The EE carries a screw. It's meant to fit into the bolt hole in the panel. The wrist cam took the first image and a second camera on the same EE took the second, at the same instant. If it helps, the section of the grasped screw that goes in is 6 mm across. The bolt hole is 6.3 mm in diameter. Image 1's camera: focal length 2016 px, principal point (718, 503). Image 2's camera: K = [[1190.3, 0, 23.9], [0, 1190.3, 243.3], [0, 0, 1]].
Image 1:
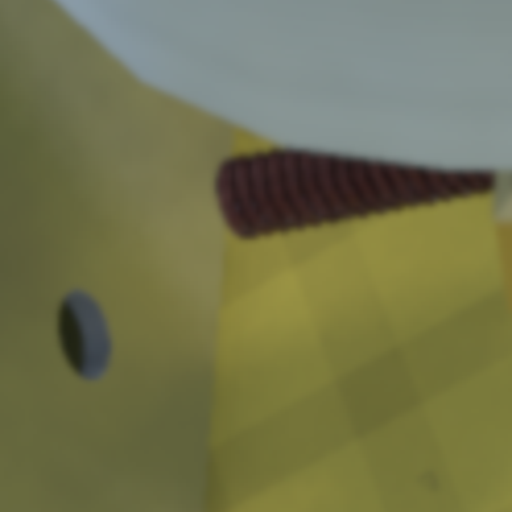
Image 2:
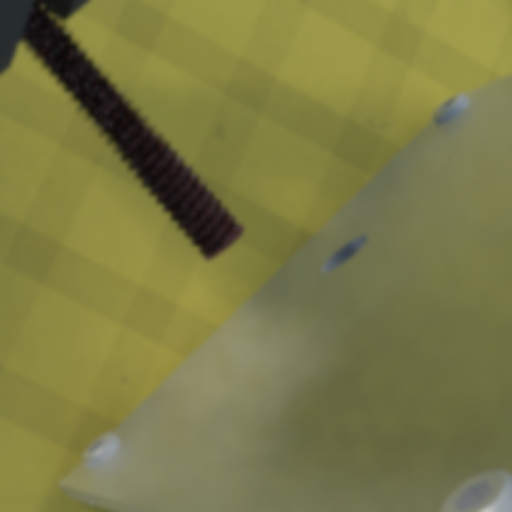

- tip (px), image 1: (235, 199)
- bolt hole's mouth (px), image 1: (84, 335)
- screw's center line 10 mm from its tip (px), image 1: (365, 174)
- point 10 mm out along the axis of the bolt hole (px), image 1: (214, 313)
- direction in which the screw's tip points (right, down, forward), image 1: [-0.95, 0.13, 0.27]
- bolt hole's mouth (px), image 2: (344, 253)
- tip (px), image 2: (225, 244)
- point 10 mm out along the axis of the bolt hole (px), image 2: (288, 186)
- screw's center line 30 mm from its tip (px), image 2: (49, 41)
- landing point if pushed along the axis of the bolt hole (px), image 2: (281, 310)
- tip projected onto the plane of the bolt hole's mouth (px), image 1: (111, 221)

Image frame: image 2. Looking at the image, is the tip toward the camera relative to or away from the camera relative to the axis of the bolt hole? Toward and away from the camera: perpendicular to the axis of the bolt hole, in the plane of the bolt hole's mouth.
toward

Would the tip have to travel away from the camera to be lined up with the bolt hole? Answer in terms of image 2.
yes

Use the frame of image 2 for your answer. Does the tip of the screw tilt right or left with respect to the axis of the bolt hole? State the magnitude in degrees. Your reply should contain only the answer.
right, 0.6°

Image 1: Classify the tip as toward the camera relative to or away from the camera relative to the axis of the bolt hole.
away

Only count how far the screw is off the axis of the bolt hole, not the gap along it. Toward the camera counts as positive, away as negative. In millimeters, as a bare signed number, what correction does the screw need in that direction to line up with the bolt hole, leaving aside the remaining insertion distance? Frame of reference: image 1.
6.5
